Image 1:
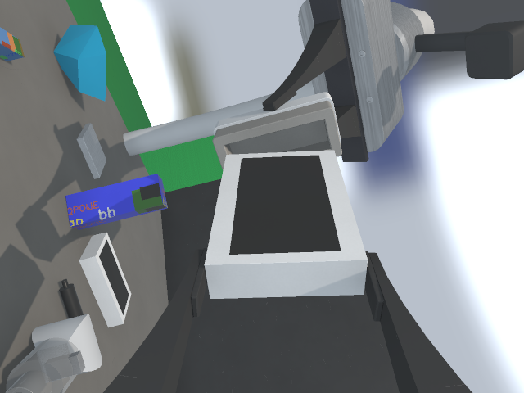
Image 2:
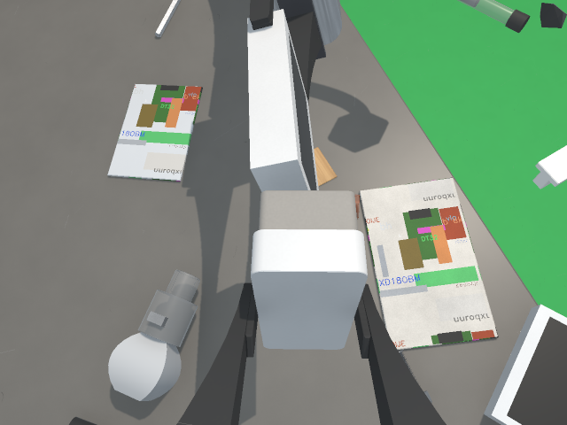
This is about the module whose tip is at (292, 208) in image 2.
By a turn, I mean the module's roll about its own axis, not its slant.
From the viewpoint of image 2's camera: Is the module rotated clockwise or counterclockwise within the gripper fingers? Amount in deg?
clockwise, 3 degrees
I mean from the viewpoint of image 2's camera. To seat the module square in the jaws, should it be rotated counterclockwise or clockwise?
counterclockwise
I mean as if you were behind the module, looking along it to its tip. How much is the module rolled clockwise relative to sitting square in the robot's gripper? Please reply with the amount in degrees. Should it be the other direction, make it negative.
-3
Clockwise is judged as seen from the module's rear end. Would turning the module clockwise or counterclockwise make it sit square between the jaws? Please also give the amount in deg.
clockwise, 3 degrees
